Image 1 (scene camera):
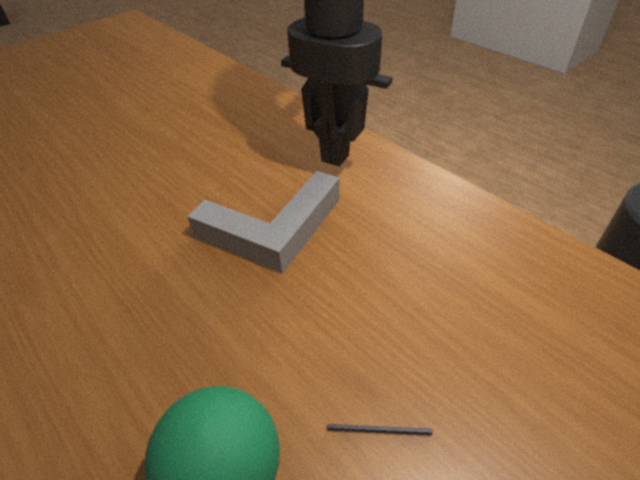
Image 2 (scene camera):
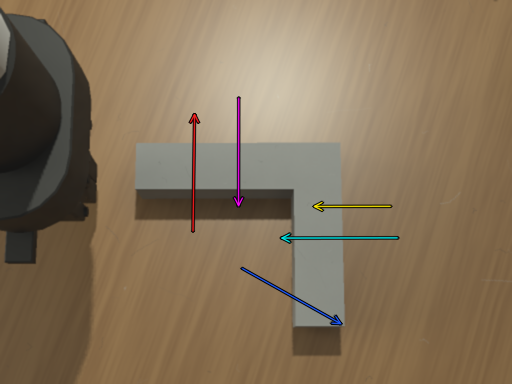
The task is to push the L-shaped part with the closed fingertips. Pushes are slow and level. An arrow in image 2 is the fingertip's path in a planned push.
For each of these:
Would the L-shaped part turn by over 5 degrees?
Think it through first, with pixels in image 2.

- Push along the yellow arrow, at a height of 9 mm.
Center of mass: (269, 205)
Path: (390, 206) to (314, 206)
The line of the push goes through the center of mass.
That leaves almost no lever to turn it.
Answer: No
